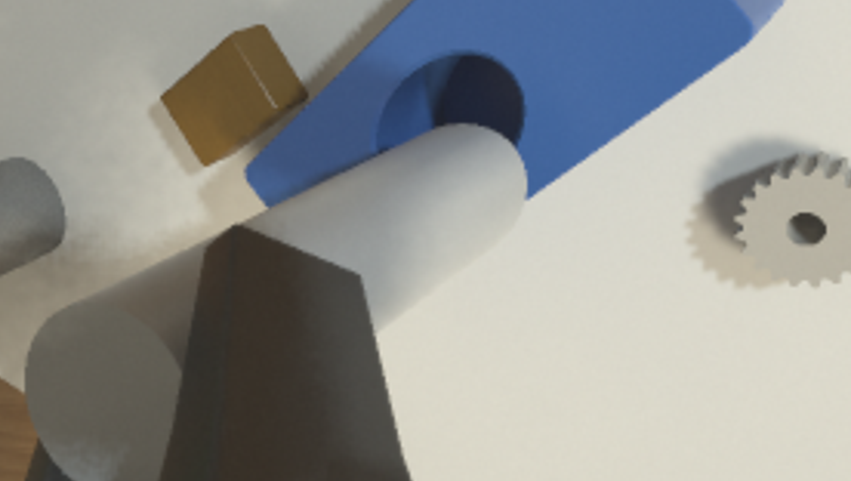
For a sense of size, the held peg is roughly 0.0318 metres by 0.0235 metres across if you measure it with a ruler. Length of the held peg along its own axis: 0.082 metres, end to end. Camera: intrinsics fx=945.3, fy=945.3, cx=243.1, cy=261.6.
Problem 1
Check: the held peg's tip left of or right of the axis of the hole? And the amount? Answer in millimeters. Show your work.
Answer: Leading end at (447, 197), hole at (443, 129)
Gap along the axis ≈ 13.1 mm
Pushed straight in, it lands at (475, 176)
Its miss has a component of 37.6 px right
Scale that way ≈ 5.18 px/mm
Offset = 37.6 / 5.18 = 7.3 mm
=> 7.3 mm right

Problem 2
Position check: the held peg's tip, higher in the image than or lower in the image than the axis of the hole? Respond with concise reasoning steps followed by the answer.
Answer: Leading end at (447, 197), hole at (443, 129)
Gap along the axis ≈ 13.1 mm
Pushed straight in, it lands at (475, 176)
Its miss has a component of 40.2 px down in the image
Scale that way ≈ 5.17 px/mm
Offset = 40.2 / 5.17 = 7.8 mm
=> Lower

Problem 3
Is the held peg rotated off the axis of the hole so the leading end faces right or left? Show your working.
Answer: Leading end at (447, 197)
50 mm back along its center line: (274, 302)
If it were straight, that would be at (298, 309)
The difference has a component of 26.3 px left
At about 6.53 px/mm, that's 26.3 / 6.53 = 4.0 mm
Its rear end leans asin(4.0 / 50) = 5° that way, so its leading end points right
=> Right

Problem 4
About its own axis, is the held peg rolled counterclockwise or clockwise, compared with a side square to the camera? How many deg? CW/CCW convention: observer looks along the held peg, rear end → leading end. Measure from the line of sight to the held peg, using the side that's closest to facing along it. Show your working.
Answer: Across its leading end, its midline runs from (410, 142) to (485, 253)
Square to the camera, that would run from (412, 141) to (482, 254)
So it's rolled about 3° counterclockwise
=> 3 degrees counterclockwise

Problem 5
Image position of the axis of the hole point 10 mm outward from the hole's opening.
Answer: (420, 143)

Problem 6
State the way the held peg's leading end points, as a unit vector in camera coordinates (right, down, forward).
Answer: [0.63, -0.34, 0.70]

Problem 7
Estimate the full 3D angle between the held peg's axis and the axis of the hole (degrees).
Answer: 5
